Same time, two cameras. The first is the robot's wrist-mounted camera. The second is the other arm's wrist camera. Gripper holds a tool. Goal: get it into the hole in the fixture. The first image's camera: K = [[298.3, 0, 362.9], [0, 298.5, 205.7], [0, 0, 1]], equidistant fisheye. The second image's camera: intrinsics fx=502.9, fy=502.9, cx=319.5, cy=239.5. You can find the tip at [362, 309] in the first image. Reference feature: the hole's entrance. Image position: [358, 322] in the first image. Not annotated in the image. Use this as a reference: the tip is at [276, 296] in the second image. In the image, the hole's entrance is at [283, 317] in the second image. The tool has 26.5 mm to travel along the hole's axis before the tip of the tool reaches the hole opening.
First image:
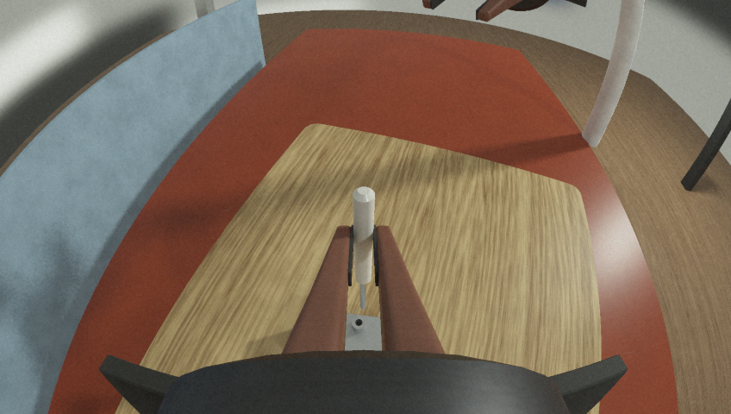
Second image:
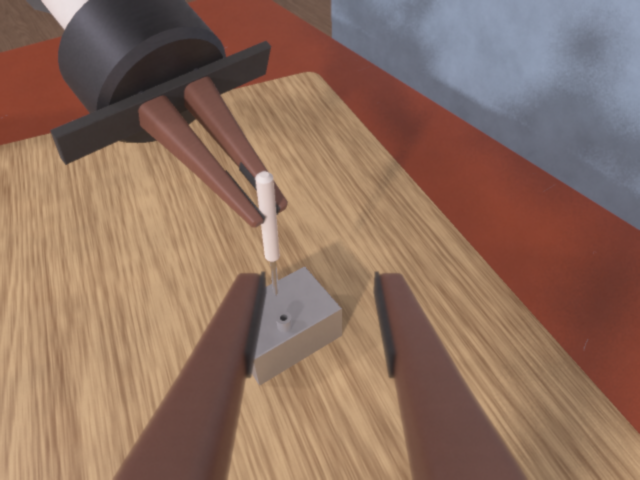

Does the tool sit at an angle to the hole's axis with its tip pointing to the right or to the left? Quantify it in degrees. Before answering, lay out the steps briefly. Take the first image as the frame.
Tip at [362, 309]
50 mm back along its center line: [363, 268]
If it were straight, that would be at [362, 273]
The difference has a component of 0.6 px to the right
At about 1.97 px/mm, that's 0.6 / 1.97 = 0.3 mm
Its rear end leans asin(0.3 / 50) = 0° that way
So: 0 deg
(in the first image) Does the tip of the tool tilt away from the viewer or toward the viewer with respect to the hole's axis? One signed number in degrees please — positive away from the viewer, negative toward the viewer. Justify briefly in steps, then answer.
If it were straight, the tool would be seen about 22° from end-on
It's seen about 25° from end-on
Its rear end leans 25 - 22 = 3° away from the viewer, so its tip points toward the viewer
So: -3
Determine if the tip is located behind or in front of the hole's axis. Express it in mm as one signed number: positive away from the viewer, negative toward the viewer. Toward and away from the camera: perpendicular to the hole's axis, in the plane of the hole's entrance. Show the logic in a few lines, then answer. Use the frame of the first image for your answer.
The first image: tip at [362, 309], hole at [358, 322]
The second image: tip at [276, 296], hole at [283, 317]
Let g be the gap along the axis, d the offset away from the first image's camera, and s the offset to the right in the first image
s ≈ 3.0 mm
In the first image it looks 8.3 mm out along the axis: 0.33 g + 0.94 d - 0.02 s = 8.3
In the second image it looks 14.2 mm out along the axis: 0.58 g - 0.67 d - 0.46 s = 14.2
Solving: g = 26.4 mm, d = -0.4 mm
So: -0.4
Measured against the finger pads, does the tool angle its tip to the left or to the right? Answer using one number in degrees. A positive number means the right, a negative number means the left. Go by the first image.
0
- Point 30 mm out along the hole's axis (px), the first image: [358, 307]
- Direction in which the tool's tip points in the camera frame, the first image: [0.00, 0.71, 0.71]
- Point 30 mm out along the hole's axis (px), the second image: [279, 290]
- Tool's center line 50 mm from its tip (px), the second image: [271, 245]
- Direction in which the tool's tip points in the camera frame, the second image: [-0.01, 0.65, 0.76]
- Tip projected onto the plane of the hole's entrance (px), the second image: [280, 319]
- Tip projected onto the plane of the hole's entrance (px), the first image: [362, 322]
